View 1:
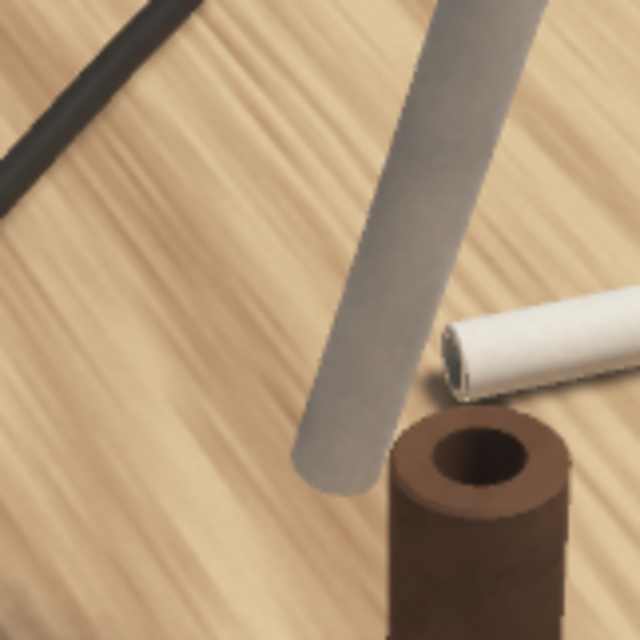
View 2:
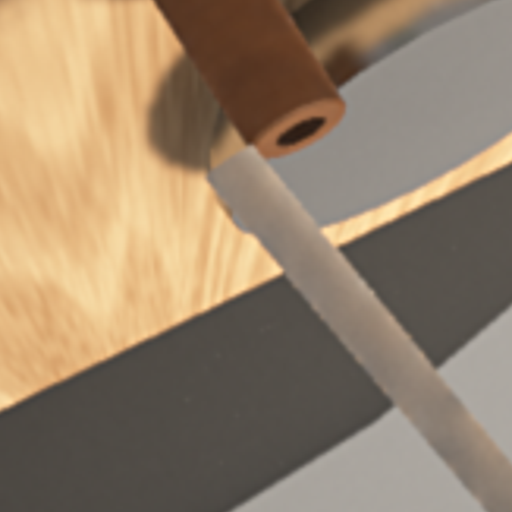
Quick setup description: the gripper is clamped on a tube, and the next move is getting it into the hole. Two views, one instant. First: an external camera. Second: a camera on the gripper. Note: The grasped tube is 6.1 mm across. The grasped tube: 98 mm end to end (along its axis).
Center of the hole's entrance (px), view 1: (479, 456)
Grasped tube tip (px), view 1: (335, 462)
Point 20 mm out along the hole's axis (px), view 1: (487, 201)
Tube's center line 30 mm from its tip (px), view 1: (455, 109)
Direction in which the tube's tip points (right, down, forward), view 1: [-0.19, 0.60, 0.77]
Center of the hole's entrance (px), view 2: (301, 131)
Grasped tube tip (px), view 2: (228, 161)
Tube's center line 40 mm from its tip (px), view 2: (455, 434)
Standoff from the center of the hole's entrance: 1 mm
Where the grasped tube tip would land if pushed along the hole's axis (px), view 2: (223, 154)
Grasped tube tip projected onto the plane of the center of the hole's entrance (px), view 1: (335, 474)
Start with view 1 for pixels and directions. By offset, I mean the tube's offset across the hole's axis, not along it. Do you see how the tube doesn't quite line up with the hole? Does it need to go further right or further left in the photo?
It needs to go further right.
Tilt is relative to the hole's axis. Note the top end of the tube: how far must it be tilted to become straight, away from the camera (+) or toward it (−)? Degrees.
6°
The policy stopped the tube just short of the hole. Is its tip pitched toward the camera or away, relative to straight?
Its tip is pitched away from the camera.
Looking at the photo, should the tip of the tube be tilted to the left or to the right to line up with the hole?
To the right.
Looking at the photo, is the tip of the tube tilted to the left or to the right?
To the left.
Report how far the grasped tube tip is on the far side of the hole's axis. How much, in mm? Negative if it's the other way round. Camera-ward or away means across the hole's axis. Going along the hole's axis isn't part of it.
-2
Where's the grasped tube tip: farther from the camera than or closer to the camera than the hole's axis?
Closer
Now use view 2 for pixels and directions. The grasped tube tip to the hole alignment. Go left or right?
Right
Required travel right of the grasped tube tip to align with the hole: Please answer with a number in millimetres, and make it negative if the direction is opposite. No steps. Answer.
8
